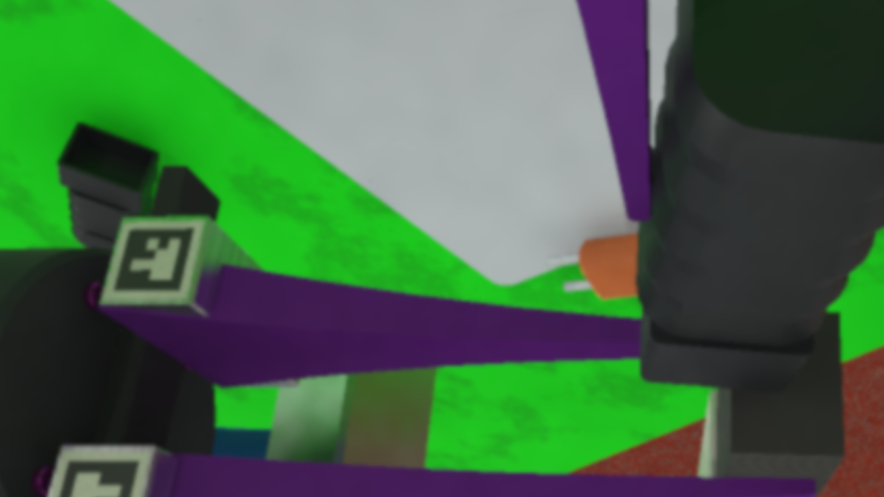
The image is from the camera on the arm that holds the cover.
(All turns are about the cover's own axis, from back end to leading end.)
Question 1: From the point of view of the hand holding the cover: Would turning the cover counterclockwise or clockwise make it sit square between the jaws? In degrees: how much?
0°

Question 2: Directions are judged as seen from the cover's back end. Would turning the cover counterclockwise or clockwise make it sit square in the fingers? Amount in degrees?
0°
